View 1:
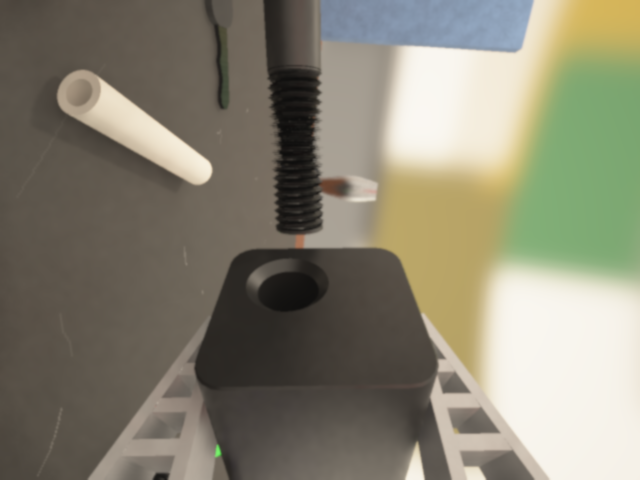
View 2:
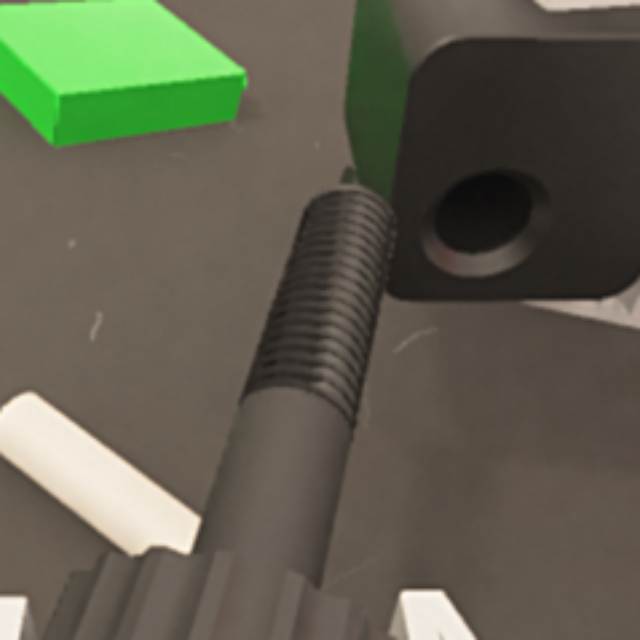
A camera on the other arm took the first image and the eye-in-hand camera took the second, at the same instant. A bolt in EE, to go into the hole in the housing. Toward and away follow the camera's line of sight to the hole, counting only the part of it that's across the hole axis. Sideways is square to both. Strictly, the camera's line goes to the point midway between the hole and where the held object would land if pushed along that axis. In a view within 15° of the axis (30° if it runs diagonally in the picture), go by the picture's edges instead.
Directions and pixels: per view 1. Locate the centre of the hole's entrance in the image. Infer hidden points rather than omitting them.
(287, 282)
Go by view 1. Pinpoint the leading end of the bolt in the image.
(299, 229)
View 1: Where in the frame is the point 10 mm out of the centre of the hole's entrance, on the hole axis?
(285, 240)
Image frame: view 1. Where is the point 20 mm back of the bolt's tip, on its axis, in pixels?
(296, 144)
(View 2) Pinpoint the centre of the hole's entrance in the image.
(486, 225)
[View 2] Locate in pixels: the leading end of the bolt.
(349, 222)
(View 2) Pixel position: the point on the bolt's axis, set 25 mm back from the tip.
(311, 361)
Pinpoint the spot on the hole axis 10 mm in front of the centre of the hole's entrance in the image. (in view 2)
(504, 275)
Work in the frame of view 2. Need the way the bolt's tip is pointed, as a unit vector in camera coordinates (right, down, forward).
[0.24, -0.71, 0.66]
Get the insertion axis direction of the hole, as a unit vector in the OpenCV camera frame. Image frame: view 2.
[-0.03, -0.73, 0.69]
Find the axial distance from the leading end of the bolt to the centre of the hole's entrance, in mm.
2
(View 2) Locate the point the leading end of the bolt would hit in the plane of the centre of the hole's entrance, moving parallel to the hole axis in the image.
(347, 213)
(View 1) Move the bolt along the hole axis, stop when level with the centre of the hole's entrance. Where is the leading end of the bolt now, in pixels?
(300, 236)
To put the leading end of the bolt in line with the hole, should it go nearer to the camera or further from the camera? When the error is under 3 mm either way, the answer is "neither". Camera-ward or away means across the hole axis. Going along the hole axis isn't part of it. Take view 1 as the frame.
Nearer
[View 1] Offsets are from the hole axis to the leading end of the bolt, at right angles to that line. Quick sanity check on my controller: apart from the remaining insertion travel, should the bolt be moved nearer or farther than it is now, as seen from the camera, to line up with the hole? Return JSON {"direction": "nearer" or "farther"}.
{"direction": "nearer"}
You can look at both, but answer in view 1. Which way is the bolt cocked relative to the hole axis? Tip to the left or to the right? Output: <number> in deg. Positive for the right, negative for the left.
-1
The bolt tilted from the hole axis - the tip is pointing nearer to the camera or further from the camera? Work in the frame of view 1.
Nearer
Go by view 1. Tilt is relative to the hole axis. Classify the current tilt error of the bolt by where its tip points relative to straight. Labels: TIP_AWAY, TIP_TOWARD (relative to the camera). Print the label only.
TIP_TOWARD
